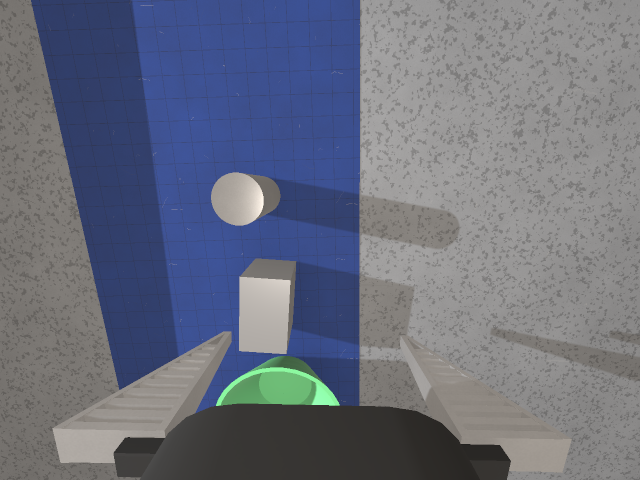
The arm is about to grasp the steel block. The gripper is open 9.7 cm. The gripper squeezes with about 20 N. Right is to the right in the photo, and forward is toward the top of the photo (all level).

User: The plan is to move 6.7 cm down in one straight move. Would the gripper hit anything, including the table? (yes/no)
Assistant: yes

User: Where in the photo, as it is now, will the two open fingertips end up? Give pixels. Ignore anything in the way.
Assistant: (258, 289) and (375, 292)
